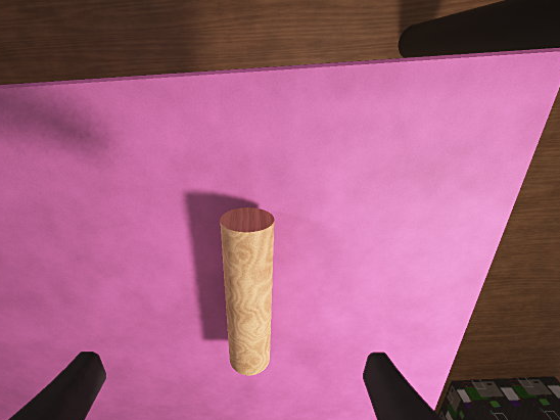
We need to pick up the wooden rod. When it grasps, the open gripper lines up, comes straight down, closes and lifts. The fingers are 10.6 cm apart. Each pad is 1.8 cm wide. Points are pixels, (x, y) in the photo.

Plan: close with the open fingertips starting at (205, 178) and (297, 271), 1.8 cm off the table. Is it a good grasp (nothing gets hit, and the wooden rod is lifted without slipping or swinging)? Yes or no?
No
